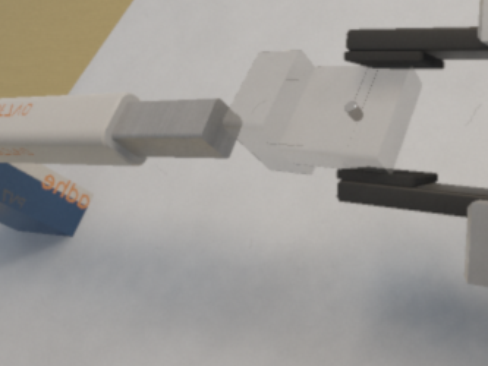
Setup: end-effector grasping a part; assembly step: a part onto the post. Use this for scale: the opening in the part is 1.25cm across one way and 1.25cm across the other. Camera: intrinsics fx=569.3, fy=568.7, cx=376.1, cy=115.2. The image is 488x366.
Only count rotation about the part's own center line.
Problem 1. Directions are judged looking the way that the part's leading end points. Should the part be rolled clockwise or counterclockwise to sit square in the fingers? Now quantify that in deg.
32° counterclockwise

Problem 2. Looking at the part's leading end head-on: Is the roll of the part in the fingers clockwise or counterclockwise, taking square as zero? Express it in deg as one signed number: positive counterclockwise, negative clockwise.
+32

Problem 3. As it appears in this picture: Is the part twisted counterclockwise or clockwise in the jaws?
clockwise

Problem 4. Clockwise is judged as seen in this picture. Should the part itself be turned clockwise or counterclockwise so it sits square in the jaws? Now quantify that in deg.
32° counterclockwise
